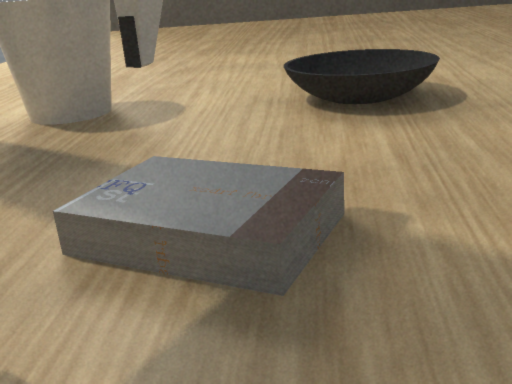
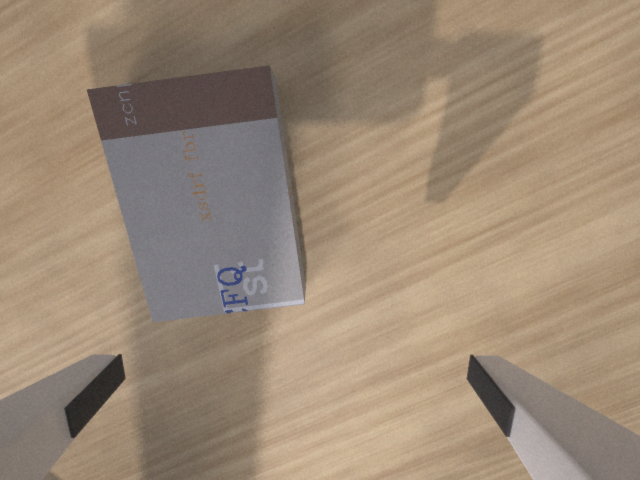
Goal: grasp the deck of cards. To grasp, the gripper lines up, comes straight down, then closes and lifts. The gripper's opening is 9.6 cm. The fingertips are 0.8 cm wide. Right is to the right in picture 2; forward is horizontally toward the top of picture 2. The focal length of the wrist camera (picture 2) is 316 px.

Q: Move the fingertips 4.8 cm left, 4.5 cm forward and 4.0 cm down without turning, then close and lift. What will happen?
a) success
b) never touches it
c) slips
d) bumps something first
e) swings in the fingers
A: b

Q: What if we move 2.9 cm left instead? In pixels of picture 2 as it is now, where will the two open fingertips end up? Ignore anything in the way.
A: (19, 367) and (366, 367)

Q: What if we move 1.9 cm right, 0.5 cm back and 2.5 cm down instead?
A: (219, 333) and (485, 334)

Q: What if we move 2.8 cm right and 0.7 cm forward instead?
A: (225, 342) and (572, 343)
